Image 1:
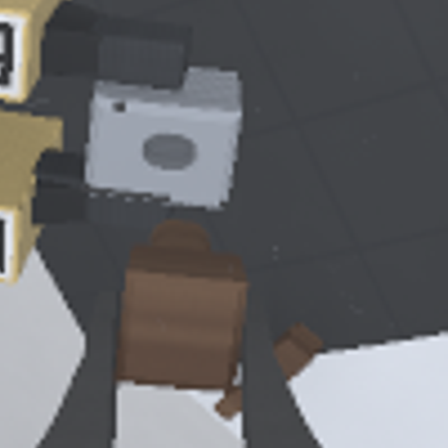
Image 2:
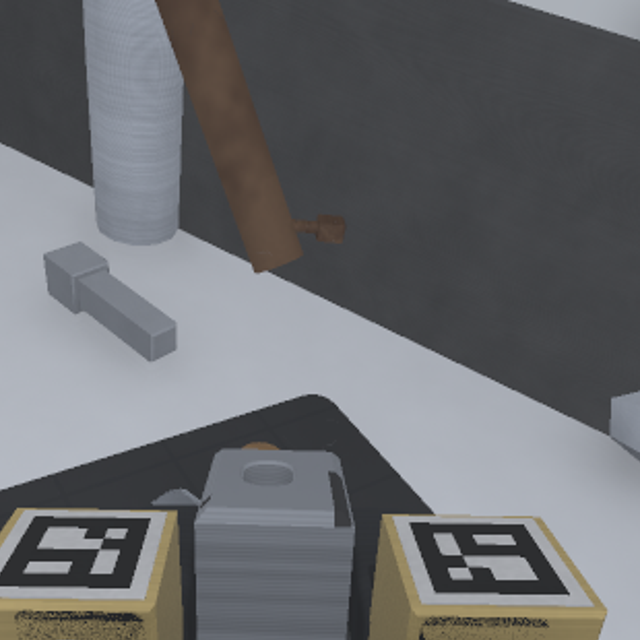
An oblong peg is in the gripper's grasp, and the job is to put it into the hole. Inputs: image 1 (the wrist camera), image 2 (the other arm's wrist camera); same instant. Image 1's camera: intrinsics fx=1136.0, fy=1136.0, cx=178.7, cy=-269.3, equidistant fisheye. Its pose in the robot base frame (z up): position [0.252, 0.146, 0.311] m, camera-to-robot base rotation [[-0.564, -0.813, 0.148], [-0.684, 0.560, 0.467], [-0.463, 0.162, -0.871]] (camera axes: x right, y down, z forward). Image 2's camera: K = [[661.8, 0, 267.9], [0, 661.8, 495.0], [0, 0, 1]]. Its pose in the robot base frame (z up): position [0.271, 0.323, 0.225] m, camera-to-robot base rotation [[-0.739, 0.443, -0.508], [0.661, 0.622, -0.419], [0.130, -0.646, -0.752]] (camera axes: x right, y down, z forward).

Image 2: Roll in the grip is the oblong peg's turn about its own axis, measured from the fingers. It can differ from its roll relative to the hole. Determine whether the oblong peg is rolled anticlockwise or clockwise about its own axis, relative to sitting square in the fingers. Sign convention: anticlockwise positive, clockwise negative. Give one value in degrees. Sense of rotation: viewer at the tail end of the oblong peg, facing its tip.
-6
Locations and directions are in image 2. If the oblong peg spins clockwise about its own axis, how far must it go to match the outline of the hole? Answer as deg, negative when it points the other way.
1
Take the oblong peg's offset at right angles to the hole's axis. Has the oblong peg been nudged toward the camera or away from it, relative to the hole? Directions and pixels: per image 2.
Away from it
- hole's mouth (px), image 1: (169, 153)
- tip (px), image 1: (179, 241)
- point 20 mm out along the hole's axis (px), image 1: (166, 208)
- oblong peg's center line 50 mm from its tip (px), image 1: (180, 314)
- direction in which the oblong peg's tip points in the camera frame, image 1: [0.00, 0.27, 0.96]
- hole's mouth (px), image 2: (268, 472)
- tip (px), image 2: (278, 263)
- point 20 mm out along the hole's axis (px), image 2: (271, 333)
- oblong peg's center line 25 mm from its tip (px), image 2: (205, 54)
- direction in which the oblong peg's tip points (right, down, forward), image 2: [0.35, 0.85, 0.38]
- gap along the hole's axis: 28.9 mm
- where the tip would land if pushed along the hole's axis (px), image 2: (273, 467)
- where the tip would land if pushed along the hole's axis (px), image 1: (181, 158)
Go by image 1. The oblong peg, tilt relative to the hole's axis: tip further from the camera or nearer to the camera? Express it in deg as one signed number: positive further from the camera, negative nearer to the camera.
22
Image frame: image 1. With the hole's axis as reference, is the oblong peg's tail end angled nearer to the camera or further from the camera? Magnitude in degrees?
nearer, 22 degrees
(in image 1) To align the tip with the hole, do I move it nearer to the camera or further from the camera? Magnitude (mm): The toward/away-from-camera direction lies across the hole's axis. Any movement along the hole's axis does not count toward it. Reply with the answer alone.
nearer, 0.9 mm
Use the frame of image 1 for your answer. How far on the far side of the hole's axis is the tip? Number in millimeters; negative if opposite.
0.9
